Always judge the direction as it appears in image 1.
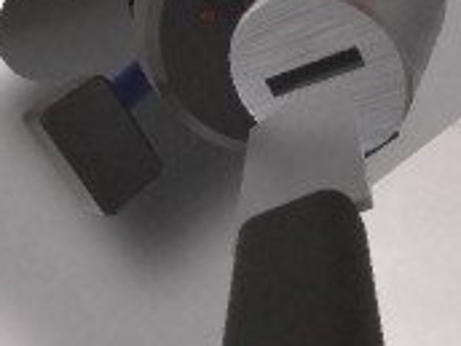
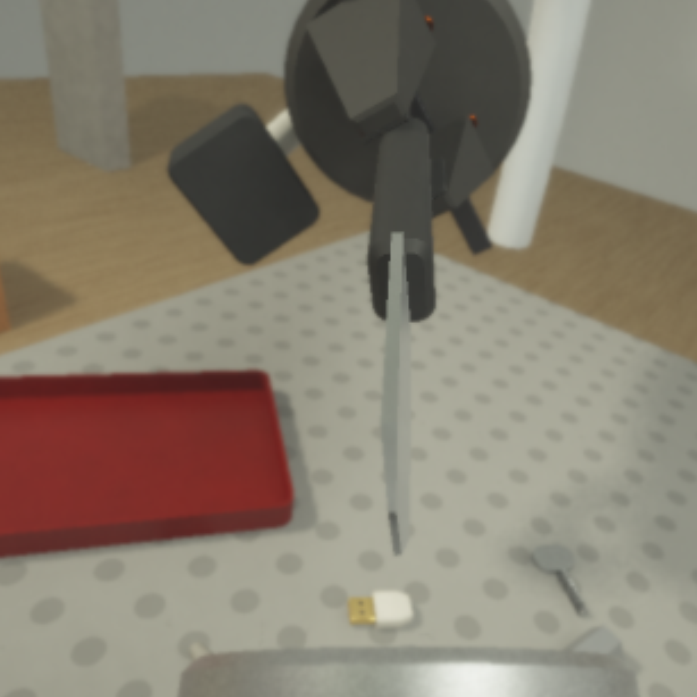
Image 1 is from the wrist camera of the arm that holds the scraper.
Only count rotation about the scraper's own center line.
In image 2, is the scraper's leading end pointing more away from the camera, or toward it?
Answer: Toward

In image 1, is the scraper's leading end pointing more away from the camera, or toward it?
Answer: Away

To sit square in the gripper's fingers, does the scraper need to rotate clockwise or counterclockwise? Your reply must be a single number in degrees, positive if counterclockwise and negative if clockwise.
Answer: -24
